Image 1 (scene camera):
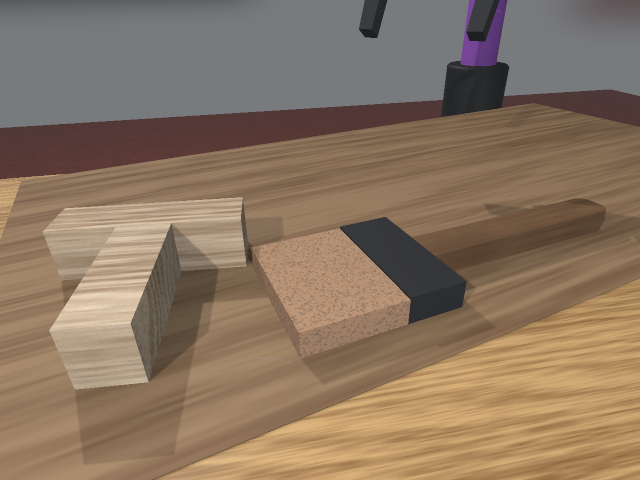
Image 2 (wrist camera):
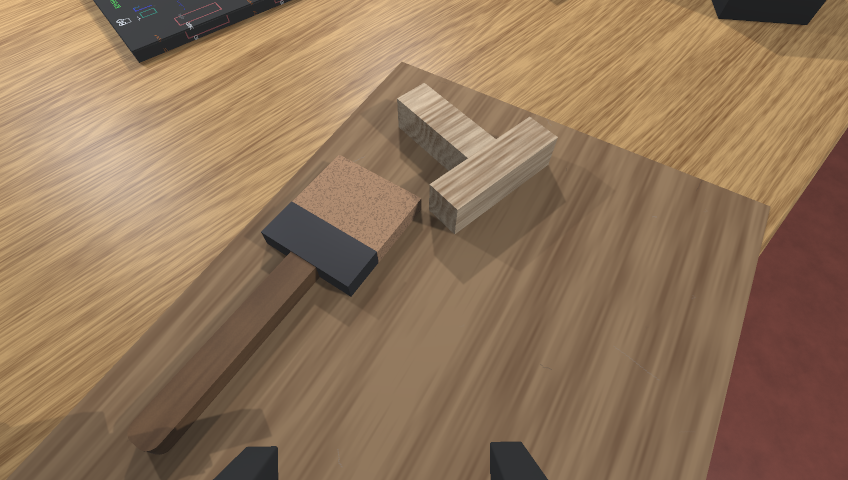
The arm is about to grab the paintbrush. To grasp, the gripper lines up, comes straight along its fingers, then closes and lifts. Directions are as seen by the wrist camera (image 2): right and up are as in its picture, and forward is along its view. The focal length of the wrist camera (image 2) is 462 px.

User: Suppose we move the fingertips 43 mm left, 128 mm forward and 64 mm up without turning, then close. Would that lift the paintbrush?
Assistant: No.
